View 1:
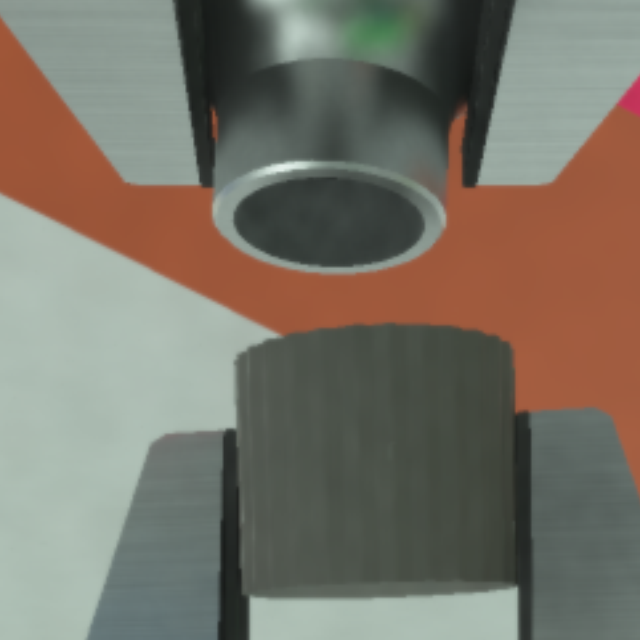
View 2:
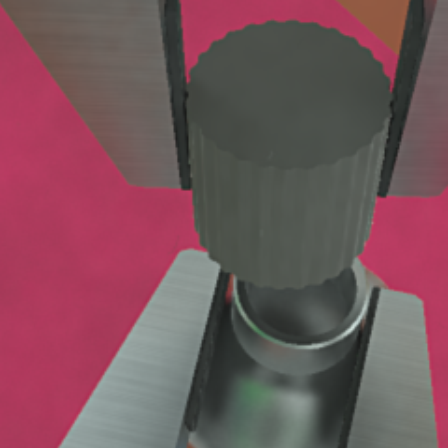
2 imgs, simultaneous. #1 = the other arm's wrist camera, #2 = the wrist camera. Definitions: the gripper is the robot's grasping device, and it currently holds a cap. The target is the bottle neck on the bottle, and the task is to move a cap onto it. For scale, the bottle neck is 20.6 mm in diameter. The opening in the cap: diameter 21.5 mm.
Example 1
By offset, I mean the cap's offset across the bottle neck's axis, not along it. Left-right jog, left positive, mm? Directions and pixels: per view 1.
4.5 mm

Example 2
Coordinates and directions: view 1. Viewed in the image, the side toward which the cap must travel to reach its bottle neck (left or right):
Left

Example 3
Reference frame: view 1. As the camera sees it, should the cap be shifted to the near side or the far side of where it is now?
the near side

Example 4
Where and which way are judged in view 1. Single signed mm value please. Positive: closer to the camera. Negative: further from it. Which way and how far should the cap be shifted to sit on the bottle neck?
3.1

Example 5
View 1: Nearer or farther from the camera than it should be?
farther

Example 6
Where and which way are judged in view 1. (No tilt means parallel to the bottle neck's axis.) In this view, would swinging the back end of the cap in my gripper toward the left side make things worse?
No

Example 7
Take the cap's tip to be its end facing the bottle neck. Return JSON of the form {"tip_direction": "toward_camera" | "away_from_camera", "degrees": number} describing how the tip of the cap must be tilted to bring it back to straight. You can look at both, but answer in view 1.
{"tip_direction": "away_from_camera", "degrees": 7.7}

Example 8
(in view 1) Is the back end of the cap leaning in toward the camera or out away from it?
away
